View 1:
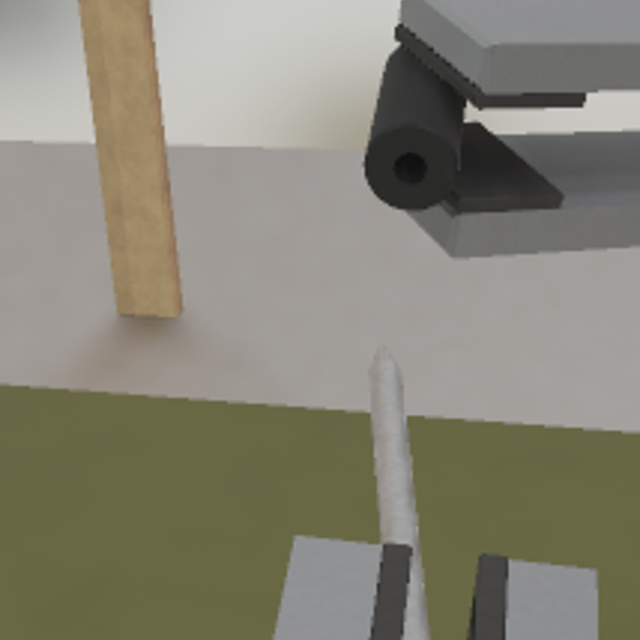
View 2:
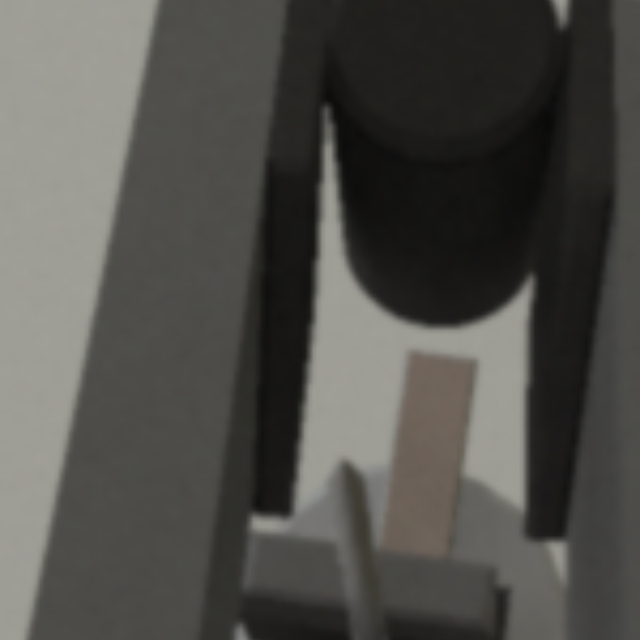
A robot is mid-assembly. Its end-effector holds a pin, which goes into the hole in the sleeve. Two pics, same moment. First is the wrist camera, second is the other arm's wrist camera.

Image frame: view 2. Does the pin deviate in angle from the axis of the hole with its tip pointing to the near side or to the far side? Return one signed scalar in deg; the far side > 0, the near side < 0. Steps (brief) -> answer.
Tip at [343, 460]
30 mm back along its center line: [362, 587]
If it were straight, that would be at [354, 540]
The difference has a component of 48.2 px to the near side
At about 11.23 px/mm, that's 48.2 / 11.23 = 4.3 mm
Its back end leans asin(4.3 / 30) = 8° that way, so its tip points to the far side
=> 8
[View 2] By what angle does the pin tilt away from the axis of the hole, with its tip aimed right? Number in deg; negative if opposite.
-1
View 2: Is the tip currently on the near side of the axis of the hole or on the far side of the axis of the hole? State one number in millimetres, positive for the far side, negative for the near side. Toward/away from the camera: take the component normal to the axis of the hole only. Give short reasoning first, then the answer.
View 2: tip at [343, 460], hole at [441, 234]
View 1: tip at [382, 345], hole at [410, 168]
Let g be the gap along the axis, d the offset away from view 2's camera, and s the offset to the right in view 2
s ≈ -7.7 mm
In view 2 it looks 17.8 mm out along the axis: 0.32 g - 0.95 d - 0.07 s = 17.8
In view 1 it looks 16.7 mm out along the axis: 0.41 g - 0.14 d + 0.9 s = 16.7
Solving: g = 58.1 mm, d = 1.4 mm
=> 1.4
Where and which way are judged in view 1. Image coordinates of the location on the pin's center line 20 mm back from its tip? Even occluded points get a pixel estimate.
[393, 470]
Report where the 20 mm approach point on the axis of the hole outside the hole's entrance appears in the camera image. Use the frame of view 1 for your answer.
[398, 241]
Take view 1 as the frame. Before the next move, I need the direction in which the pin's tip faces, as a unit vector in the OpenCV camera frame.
[-0.06, -0.65, 0.76]
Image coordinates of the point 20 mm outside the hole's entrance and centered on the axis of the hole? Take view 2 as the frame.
[441, 331]
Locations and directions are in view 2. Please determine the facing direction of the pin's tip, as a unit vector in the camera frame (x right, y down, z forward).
[-0.07, -0.51, -0.86]
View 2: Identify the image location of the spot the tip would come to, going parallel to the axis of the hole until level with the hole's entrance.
[310, 226]
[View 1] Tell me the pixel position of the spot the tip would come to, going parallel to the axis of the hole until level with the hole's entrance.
[421, 109]
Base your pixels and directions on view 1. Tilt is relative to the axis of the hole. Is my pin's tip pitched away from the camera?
No.
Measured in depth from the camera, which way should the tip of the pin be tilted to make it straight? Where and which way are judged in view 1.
Away from the camera
